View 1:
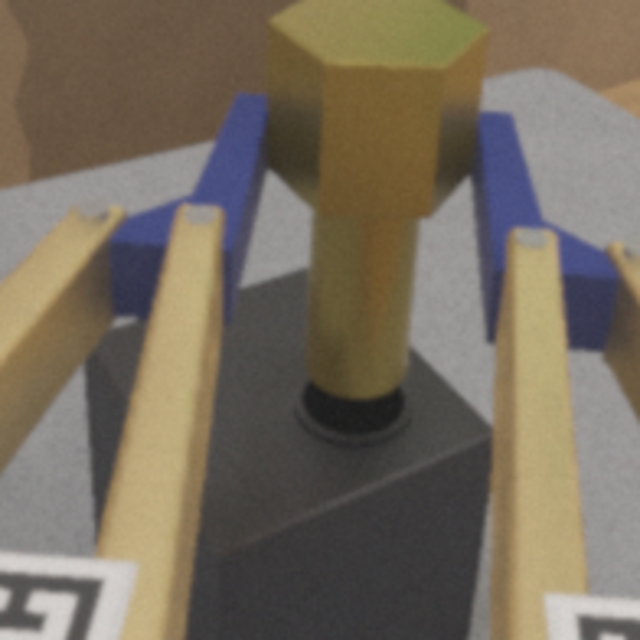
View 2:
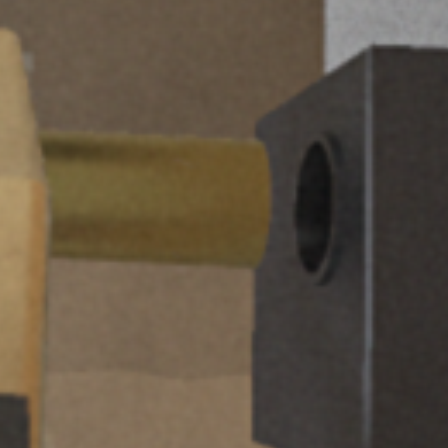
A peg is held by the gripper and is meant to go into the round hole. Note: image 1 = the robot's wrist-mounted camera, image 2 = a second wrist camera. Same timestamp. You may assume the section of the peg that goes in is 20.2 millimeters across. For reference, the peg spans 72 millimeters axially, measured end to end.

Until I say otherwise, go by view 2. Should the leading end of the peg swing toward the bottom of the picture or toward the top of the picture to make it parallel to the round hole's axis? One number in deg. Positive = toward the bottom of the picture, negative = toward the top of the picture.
0

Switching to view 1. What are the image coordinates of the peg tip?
[355, 363]

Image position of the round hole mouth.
[353, 398]

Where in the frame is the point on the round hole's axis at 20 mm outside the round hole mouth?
[359, 318]

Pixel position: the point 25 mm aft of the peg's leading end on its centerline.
[363, 257]

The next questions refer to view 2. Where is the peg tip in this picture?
[254, 204]

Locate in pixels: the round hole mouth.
[313, 207]

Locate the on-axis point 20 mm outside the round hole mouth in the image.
[184, 200]

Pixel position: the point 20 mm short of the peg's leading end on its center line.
[125, 198]

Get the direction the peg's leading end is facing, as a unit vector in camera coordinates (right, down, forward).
[1.00, 0.05, -0.02]

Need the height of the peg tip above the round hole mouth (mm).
9.1

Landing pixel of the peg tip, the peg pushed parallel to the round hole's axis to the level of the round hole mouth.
[313, 207]

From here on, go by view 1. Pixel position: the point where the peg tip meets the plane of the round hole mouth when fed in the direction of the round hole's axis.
[353, 398]
